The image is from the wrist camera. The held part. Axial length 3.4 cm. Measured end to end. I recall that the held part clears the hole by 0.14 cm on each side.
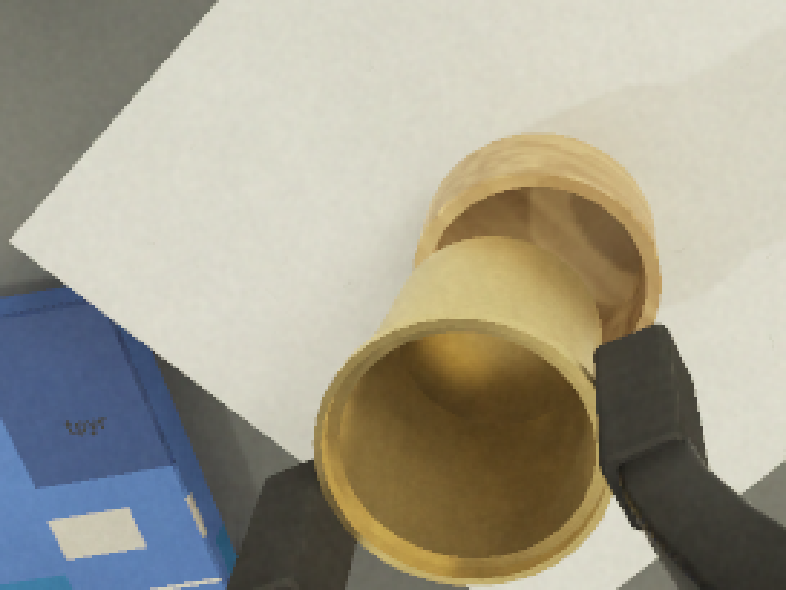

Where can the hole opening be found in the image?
(536, 288)
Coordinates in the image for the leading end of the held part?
(496, 335)
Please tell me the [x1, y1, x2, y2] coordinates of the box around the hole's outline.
[427, 187, 645, 382]
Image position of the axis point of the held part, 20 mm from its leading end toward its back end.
(479, 401)
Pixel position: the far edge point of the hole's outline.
(527, 382)
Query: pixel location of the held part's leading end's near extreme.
(505, 237)
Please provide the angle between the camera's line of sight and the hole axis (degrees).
26.6
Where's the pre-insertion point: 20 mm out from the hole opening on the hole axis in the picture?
(532, 356)
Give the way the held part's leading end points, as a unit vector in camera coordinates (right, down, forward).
[0.04, -0.37, 0.93]
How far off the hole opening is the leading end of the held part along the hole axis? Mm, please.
10 mm
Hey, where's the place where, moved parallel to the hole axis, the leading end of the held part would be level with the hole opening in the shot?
(500, 301)
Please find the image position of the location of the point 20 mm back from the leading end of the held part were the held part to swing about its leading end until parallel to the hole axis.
(487, 412)
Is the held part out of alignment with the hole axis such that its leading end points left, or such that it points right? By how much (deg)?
2.9° right
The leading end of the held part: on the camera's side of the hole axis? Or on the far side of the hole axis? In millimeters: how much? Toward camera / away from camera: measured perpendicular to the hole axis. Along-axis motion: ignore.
3 mm to the far side
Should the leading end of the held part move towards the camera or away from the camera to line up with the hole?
towards
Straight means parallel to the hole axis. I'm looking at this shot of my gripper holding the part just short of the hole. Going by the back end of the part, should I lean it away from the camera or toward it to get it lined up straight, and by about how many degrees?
Away from the camera, 4.3°
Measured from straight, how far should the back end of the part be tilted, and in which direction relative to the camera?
4.3°, away from the camera
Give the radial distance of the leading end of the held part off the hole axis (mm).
6
